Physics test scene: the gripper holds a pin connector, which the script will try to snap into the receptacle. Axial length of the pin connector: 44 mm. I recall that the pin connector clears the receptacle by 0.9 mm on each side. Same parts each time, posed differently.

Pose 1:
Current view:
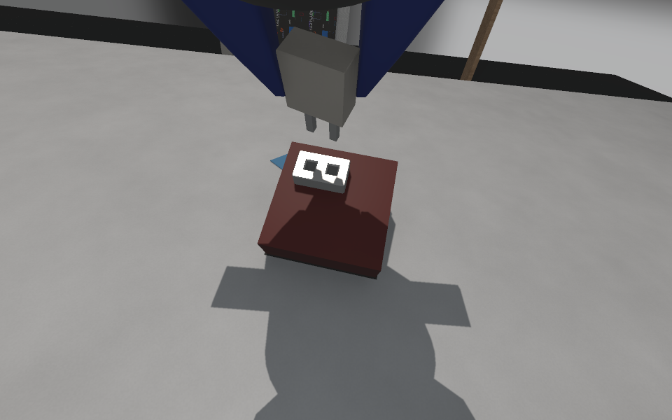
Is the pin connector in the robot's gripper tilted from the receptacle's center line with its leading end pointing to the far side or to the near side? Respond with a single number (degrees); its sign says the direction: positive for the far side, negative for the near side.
0.0

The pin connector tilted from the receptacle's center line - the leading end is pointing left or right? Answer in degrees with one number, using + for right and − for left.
0.0
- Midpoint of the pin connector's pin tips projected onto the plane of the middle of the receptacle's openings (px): x=324, y=157

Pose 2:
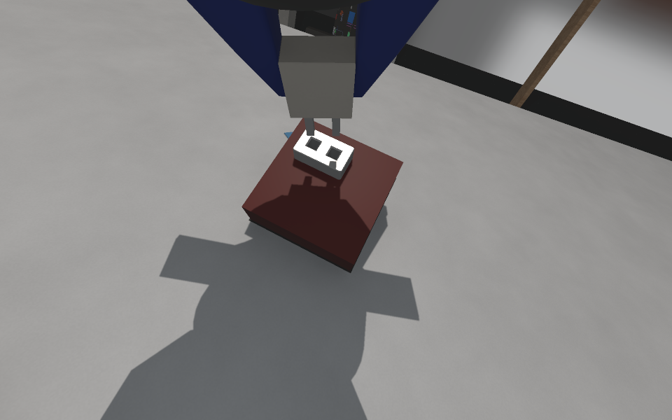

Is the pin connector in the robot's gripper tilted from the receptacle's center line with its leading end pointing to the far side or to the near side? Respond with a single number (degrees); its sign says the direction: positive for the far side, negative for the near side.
-1.6

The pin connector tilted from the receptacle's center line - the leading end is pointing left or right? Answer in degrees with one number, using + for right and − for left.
+3.2
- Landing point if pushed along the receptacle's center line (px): x=323, y=149

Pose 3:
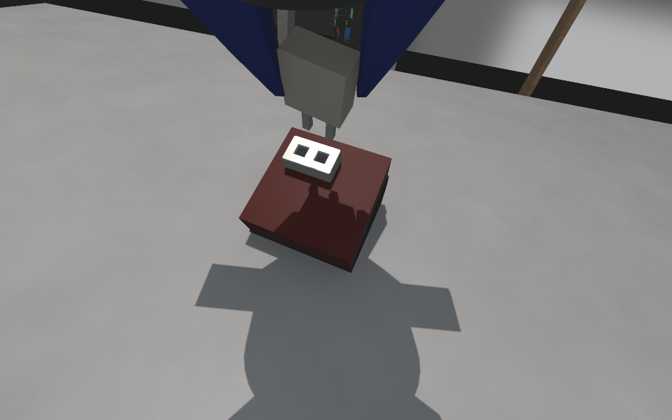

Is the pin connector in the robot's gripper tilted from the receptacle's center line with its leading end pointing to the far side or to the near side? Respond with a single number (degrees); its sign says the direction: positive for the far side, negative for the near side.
+3.6

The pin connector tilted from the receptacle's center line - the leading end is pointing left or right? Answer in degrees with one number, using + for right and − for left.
-5.8
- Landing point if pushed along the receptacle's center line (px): x=322, y=155

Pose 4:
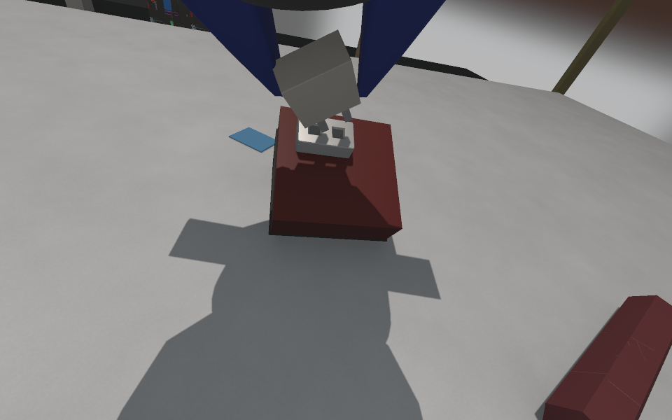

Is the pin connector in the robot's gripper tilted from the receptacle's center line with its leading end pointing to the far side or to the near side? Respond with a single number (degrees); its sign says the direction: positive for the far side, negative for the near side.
+20.8

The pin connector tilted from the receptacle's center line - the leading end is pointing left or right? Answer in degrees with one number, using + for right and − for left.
+21.1
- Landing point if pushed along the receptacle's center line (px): x=332, y=131
